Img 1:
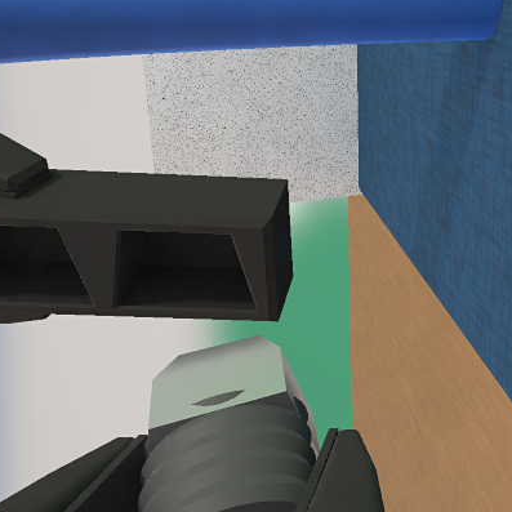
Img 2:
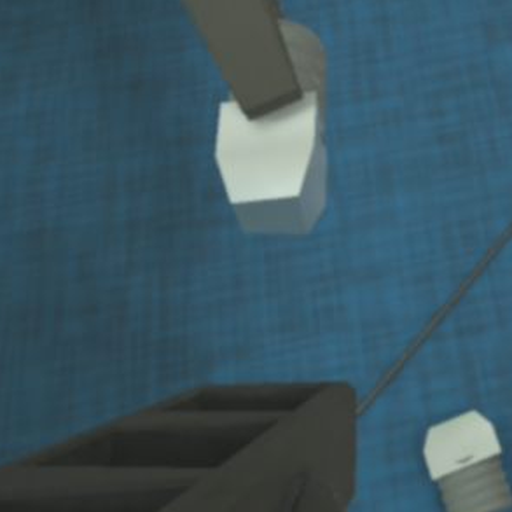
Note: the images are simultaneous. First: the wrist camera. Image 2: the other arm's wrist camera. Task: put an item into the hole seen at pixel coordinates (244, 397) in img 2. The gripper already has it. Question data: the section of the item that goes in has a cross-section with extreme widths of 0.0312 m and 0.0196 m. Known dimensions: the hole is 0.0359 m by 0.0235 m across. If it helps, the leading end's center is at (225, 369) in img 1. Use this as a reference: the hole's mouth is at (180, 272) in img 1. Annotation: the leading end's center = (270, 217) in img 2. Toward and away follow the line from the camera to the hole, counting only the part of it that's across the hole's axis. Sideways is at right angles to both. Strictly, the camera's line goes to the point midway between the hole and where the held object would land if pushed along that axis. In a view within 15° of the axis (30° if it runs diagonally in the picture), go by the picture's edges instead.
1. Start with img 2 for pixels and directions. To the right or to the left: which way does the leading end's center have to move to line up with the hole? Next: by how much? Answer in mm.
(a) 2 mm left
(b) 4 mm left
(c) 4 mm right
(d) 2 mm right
b
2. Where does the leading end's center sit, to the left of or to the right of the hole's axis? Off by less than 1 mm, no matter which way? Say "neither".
right
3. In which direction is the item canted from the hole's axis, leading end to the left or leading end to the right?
left
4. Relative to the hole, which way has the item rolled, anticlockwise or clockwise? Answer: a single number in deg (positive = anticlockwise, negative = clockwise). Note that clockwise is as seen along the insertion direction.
5.1
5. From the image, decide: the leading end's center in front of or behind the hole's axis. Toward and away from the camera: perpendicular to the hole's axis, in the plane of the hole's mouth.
behind
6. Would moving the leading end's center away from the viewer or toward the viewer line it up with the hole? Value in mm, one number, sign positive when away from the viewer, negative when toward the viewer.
-20
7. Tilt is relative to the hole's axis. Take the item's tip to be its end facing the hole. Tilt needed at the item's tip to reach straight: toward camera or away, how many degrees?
Away, 18.3°
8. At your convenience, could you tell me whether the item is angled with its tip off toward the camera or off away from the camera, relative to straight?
Toward
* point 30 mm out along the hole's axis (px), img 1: (129, 362)
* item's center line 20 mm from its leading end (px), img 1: (228, 446)
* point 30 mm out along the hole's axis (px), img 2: (250, 223)
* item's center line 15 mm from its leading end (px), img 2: (274, 151)
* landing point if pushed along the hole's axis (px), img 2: (265, 383)
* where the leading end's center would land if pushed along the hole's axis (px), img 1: (263, 272)
